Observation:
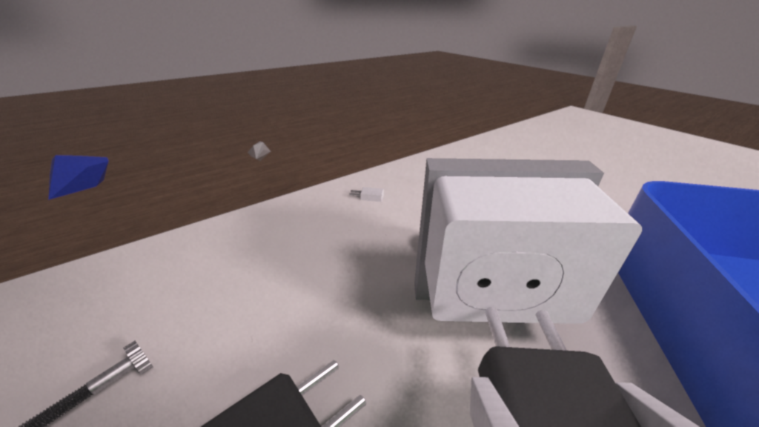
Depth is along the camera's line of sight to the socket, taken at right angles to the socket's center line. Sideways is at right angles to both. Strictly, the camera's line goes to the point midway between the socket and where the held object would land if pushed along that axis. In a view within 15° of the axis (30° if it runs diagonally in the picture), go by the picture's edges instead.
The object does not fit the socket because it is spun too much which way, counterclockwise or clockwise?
clockwise

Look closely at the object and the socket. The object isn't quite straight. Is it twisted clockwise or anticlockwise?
clockwise

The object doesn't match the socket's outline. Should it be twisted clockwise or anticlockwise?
anticlockwise

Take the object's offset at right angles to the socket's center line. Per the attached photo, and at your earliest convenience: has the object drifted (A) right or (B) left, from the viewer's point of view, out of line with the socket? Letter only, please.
B

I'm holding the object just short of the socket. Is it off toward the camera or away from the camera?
It's off away from the camera.
